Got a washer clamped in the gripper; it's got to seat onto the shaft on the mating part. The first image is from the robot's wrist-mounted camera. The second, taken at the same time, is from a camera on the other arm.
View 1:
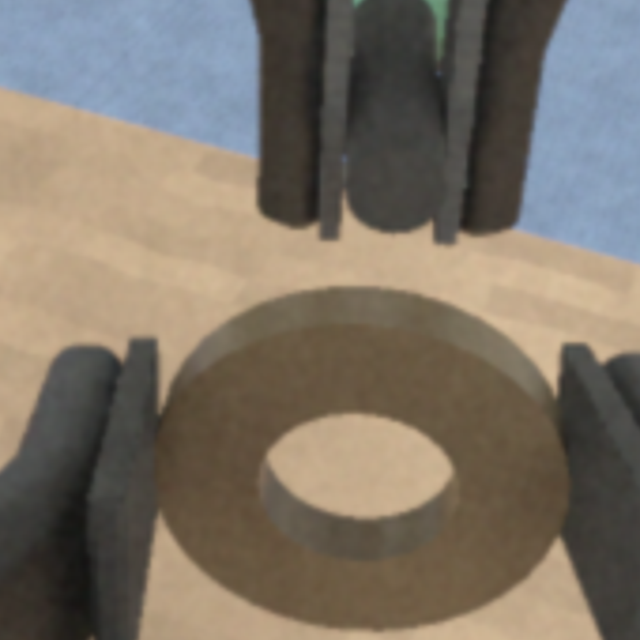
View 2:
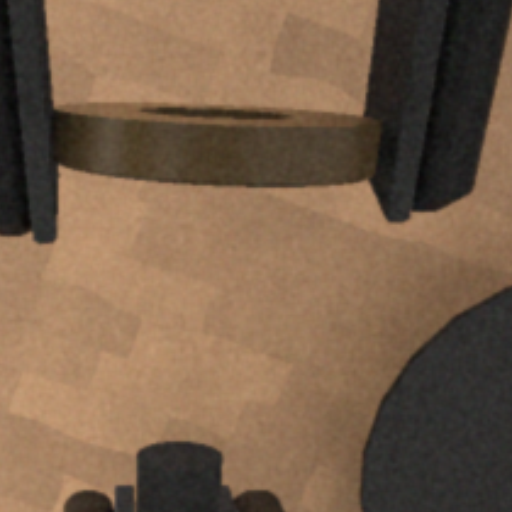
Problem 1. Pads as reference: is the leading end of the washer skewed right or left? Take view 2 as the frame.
left
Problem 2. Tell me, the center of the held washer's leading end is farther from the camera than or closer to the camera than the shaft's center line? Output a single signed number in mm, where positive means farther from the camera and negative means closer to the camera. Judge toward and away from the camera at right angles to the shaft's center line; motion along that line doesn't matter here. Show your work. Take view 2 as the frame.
View 2: leading end at (210, 166), shaft at (179, 455)
View 1: leading end at (361, 447), shaft at (395, 192)
Let g be the gap along the axis, d the offset away from view 2's camera, and s the offset to the right in view 2
s ≈ 1.9 mm
In view 2 it looks 24.0 mm out along the axis: 0.94 g + 0.35 d = 24.0
In view 1 it looks 16.5 mm out along the axis: 0.56 g + 0.82 d - 0.14 s = 16.5
Solving: g = 24.0 mm, d = 4.0 mm
Final answer: 4.0
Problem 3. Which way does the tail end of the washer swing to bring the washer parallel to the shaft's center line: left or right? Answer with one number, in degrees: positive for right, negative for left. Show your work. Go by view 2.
Leading end at (210, 166)
10 mm back along its center line: (222, 33)
If it were straight, that would be at (215, 33)
The difference has a component of 6.4 px right
At about 12.77 px/mm, that's 6.4 / 12.77 = 0.5 mm
Its tail end leans asin(0.5 / 10) = 3° that way, so its leading end points left
Final answer: -3
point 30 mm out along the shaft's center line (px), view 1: (400, 468)
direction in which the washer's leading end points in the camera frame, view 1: [0.10, -0.64, 0.77]
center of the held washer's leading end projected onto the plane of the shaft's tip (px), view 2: (200, 440)
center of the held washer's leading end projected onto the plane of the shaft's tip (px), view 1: (363, 233)
